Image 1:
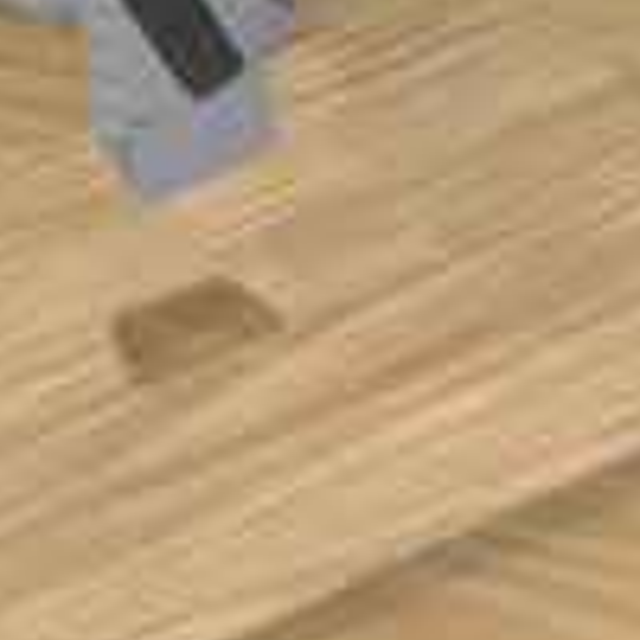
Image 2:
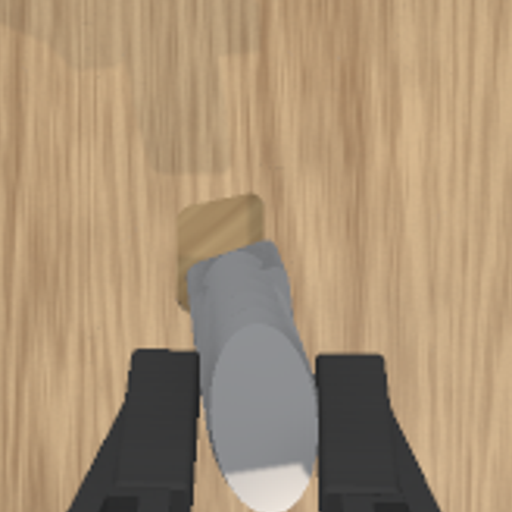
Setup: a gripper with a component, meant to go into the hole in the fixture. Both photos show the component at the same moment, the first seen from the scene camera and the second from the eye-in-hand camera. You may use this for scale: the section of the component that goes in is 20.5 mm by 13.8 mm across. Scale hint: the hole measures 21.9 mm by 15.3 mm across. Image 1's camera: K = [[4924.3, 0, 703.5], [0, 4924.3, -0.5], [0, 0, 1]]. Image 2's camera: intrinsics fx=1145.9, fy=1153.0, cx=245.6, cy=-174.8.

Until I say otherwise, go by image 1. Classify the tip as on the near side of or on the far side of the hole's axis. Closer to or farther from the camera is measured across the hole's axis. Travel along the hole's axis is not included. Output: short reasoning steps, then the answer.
Image 1: tip at [184, 152], hole at [191, 328]
Image 2: tip at [237, 313], hole at [220, 258]
Let g be the gap along the axis, d the offset away from image 1's camera, and s the offset to the right in image 1
s ≈ 3.1 mm
In image 1 it looks 22.2 mm out along the axis: 0.76 g + 0.65 d = 22.2
In image 2 it looks 0.8 mm across the axis (right is positive): -0.86 d + 0.51 s = 0.8
Solving: g = 28.4 mm, d = 0.9 mm
=> far side
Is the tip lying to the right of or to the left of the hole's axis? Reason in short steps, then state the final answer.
Tip at [184, 152], hole at [191, 328]
Gap along the axis ≈ 28.5 mm
Pushed straight in, it lands at [213, 318]
Its miss has a component of 24.0 px right
Scale that way ≈ 7.67 px/mm
Offset = 24.0 / 7.67 = 3.1 mm
=> right
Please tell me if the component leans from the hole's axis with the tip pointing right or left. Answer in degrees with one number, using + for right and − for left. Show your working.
Tip at [184, 152]
10 mm back along its center line: [177, 89]
If it were straight, that would be at [173, 91]
The difference has a component of 4.4 px right
At about 7.95 px/mm, that's 4.4 / 7.95 = 0.6 mm
Its tail end leans asin(0.6 / 10) = 3° that way, so its tip points left
=> -3
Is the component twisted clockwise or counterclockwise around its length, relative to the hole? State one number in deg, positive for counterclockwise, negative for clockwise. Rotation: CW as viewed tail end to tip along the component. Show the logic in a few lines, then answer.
Across its tip, its midline runs from [120, 181] to [246, 123]
Matched to the hole, that would run from [116, 177] to [251, 127]
So it's rolled about 6° counterclockwise
=> 6
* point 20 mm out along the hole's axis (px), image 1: [170, 212]
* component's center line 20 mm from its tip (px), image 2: [252, 373]
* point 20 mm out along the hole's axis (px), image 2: [231, 310]
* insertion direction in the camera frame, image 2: [-0.11, -0.03, 0.99]
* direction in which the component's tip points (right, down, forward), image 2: [-0.10, 0.03, 0.99]
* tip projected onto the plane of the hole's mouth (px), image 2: [221, 239]
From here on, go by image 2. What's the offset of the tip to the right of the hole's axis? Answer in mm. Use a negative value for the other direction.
0.8
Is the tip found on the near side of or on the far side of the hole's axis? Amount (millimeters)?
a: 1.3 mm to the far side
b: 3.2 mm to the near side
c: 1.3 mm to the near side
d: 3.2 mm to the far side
b
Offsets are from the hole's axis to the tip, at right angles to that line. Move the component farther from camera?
Yes
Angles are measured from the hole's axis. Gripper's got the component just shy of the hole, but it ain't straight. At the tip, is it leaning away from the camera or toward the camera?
Away
